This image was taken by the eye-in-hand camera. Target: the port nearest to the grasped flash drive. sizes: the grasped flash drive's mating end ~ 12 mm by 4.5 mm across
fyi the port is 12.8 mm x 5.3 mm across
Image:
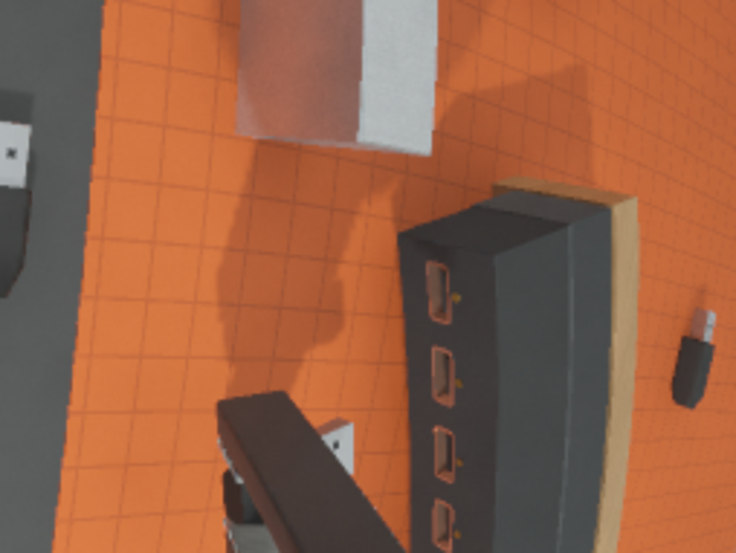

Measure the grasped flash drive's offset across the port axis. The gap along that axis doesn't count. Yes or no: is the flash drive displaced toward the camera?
Yes
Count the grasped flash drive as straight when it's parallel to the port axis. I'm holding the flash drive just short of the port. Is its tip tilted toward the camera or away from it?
Away from the camera.
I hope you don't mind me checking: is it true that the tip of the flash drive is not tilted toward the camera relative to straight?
Yes
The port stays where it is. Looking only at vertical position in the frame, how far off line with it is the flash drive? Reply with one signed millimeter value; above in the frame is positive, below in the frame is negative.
-4.3 mm
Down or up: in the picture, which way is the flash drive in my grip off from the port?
down
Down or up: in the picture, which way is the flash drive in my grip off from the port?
down
